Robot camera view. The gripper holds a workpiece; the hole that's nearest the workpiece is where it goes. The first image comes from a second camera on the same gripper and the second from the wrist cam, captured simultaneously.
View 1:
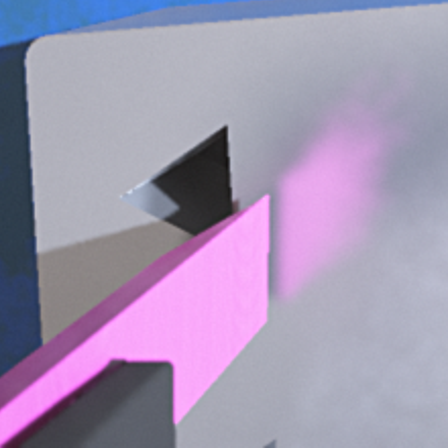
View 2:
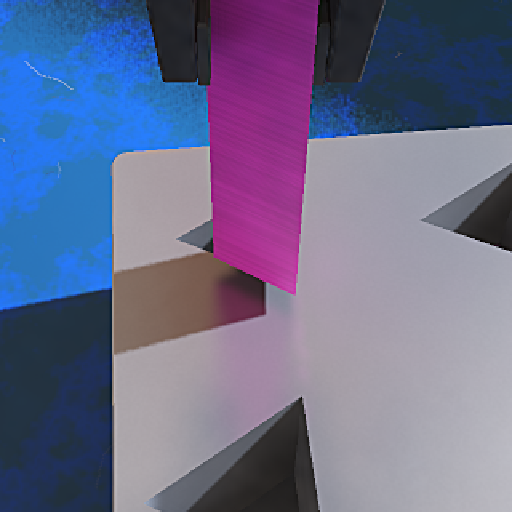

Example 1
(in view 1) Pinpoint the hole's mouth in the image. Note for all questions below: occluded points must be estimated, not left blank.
(194, 193)
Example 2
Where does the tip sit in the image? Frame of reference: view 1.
(231, 257)
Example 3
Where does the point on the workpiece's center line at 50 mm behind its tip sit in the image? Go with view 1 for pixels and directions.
(115, 360)
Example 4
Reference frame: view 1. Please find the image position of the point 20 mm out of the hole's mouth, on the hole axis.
(151, 221)
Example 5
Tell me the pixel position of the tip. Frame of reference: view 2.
(266, 256)
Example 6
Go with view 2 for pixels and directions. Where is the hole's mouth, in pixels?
(230, 234)
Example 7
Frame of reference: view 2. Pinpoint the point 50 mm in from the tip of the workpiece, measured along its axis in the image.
(272, 107)
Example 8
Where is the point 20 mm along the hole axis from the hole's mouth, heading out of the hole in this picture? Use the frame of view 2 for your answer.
(230, 182)
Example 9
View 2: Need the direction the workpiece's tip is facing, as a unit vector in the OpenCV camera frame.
[0.01, 0.66, 0.75]
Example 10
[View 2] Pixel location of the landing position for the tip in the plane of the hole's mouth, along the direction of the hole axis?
(266, 268)
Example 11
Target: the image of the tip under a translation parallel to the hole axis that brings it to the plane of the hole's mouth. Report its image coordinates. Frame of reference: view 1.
(240, 249)
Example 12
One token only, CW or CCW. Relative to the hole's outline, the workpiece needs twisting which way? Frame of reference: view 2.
CCW
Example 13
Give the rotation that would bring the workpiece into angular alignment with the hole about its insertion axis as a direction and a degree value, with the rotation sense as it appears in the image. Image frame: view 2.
anticlockwise 5 deg
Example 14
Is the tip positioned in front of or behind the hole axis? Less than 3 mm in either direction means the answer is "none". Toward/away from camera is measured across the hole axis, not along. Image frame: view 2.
In front
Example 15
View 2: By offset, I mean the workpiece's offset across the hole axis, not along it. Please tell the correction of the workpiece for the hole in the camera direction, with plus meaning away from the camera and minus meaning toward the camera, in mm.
+9.7 mm
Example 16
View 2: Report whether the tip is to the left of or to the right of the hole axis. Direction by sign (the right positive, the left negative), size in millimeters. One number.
8.6
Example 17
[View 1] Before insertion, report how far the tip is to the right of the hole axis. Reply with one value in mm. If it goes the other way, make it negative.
8.3
